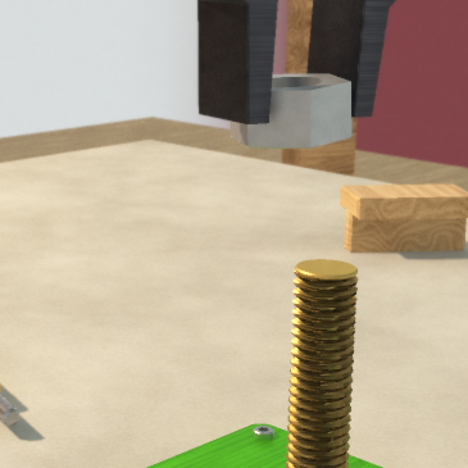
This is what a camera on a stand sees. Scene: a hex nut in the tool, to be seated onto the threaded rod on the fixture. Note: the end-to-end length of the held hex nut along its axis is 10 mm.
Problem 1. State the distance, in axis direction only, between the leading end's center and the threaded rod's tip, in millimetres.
24 mm

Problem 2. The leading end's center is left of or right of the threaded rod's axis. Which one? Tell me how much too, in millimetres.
left, 8 mm

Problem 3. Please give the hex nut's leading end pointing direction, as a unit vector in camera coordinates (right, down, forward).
[0.06, 0.97, 0.24]

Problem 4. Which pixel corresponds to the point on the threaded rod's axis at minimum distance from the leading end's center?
(332, 140)

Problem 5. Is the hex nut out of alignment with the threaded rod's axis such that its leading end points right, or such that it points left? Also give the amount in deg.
right, 4 degrees

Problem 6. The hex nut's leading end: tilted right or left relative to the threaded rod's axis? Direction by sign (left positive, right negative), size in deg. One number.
-4

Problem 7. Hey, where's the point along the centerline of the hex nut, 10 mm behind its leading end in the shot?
(288, 83)

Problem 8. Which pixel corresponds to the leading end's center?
(290, 137)

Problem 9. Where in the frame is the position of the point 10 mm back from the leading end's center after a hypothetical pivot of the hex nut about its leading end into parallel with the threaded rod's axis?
(292, 82)

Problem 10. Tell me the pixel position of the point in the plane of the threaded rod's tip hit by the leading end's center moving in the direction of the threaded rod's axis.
(285, 263)

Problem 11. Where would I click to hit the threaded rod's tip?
(326, 267)

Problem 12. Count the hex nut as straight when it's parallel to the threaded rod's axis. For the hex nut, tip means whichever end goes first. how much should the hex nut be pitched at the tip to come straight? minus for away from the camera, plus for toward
+2°

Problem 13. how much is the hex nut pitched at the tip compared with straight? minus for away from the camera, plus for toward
-2°
